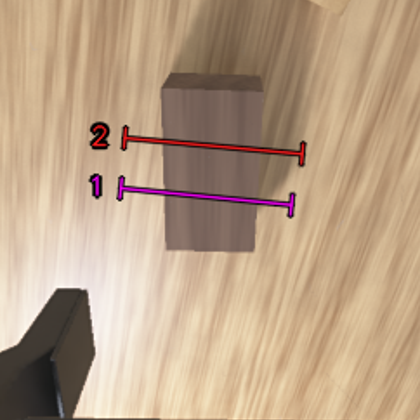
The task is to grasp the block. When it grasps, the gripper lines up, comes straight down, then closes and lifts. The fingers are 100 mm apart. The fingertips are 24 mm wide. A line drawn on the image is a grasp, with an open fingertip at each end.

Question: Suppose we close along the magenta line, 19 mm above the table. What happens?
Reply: It's held firmly, and lifts cleanly.
